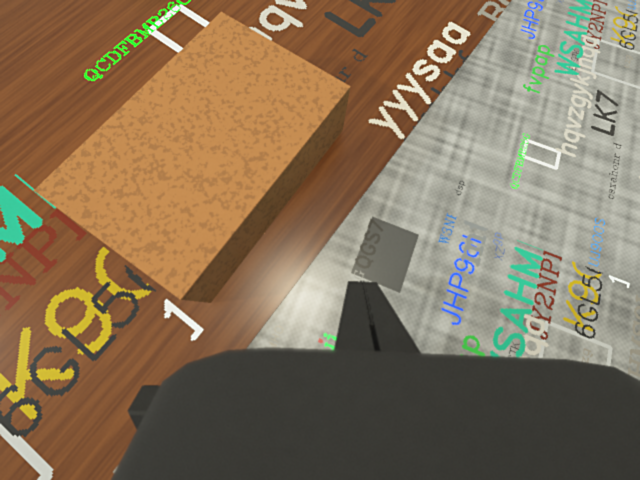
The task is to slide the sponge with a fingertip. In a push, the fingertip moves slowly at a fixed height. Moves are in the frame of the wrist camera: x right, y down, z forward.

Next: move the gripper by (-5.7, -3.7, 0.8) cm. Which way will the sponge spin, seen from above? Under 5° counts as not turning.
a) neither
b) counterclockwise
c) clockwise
c

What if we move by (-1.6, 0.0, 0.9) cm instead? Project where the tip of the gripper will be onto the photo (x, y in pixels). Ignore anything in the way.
(317, 281)

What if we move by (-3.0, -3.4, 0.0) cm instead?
(277, 189)
